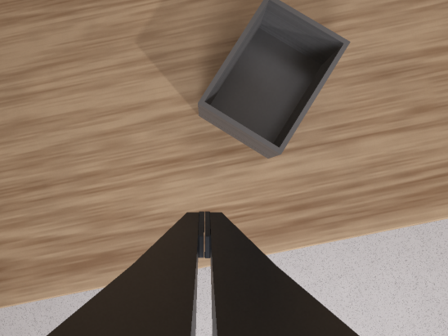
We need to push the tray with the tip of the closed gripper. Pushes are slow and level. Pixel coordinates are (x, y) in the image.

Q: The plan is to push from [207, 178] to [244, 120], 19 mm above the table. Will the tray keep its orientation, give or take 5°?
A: Yes

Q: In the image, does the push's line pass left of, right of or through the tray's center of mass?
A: Through it

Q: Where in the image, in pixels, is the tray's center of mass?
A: [266, 84]

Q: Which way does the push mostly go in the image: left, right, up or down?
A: up
